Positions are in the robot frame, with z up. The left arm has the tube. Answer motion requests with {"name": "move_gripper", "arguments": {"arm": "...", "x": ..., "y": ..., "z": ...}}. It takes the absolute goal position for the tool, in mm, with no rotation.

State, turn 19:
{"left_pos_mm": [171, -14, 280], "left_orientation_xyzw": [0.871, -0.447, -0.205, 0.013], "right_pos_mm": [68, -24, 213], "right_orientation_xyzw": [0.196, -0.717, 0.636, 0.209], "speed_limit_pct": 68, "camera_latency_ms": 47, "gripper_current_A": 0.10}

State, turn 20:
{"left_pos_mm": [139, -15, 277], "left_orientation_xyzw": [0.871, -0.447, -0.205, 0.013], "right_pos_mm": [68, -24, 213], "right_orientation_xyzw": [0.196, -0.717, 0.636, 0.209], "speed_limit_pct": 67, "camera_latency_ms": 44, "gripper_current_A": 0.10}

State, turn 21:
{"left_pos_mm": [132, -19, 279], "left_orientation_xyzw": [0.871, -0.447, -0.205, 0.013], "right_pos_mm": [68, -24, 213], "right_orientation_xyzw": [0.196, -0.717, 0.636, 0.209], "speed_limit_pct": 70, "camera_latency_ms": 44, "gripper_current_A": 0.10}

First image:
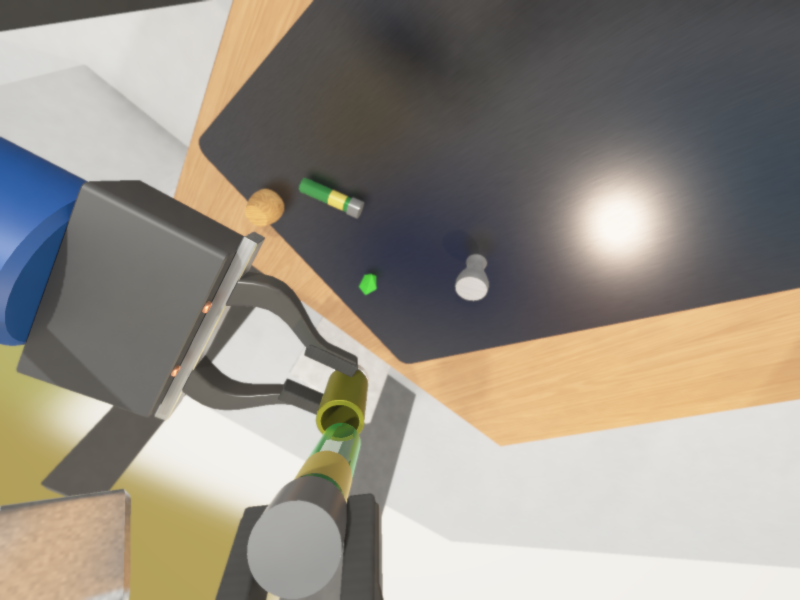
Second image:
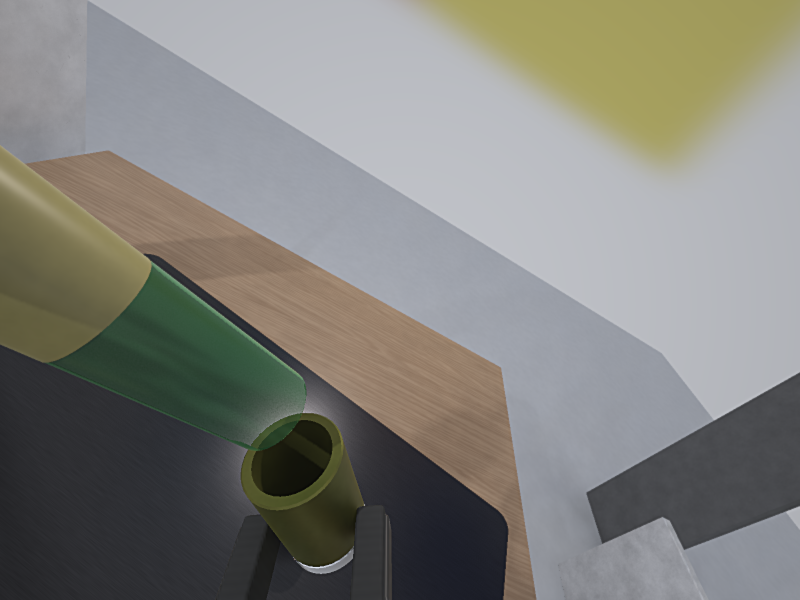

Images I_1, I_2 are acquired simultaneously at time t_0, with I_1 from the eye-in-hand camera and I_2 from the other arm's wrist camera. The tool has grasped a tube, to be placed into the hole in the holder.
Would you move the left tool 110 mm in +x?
{"name": "move_gripper", "arguments": {"arm": "left", "x": 242, "y": -19, "z": 279}}
